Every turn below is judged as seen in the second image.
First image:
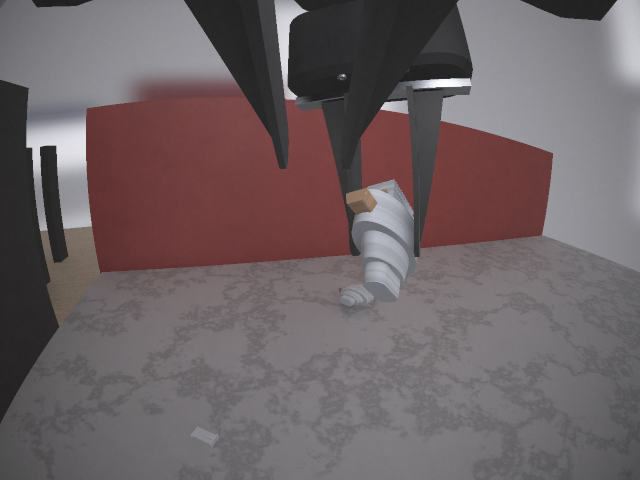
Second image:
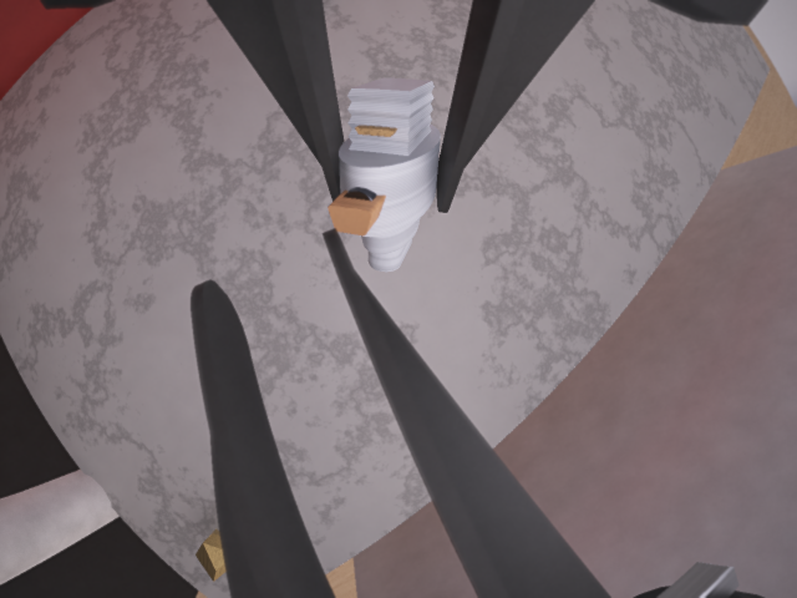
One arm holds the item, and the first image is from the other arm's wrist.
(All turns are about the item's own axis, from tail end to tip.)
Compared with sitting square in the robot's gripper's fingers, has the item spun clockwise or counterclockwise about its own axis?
Clockwise
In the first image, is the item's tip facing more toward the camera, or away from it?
Toward
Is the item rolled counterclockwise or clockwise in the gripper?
Clockwise
